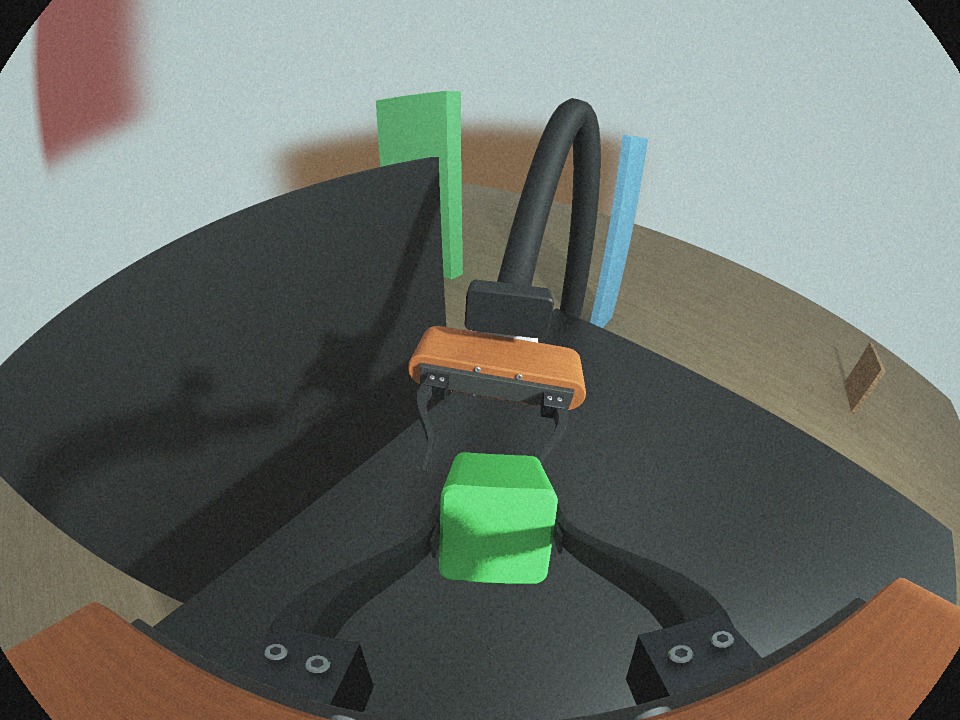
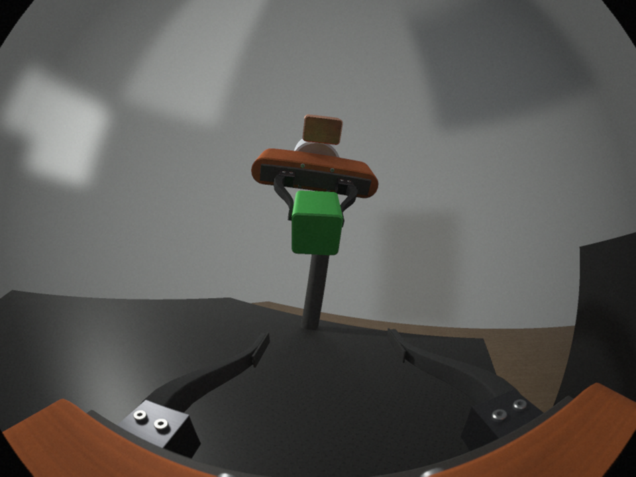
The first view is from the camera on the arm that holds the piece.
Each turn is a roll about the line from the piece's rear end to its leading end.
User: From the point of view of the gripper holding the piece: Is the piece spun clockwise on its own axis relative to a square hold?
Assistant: yes
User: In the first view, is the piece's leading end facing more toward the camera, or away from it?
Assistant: away
